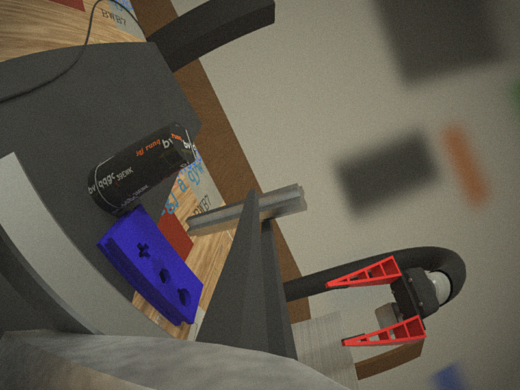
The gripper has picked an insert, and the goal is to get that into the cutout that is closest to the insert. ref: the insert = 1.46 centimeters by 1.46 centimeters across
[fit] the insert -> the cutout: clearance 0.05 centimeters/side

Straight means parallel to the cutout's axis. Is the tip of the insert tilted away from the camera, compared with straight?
Yes
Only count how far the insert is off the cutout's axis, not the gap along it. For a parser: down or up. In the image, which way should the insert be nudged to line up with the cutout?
down
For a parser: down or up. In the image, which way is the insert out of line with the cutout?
up
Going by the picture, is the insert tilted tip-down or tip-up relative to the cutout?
tip-up
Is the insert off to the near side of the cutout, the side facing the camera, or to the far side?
near
